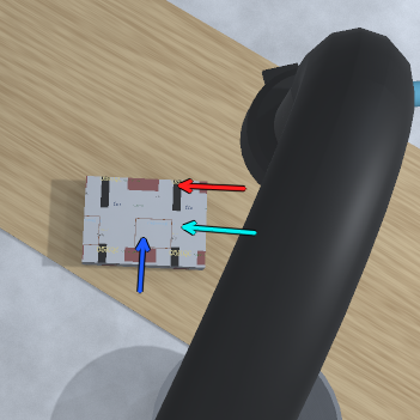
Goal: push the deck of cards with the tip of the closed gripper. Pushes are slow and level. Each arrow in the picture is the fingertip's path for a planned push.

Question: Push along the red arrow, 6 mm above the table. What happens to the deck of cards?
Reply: It slides, and turns counterclockwise by about 15° (seen from above).
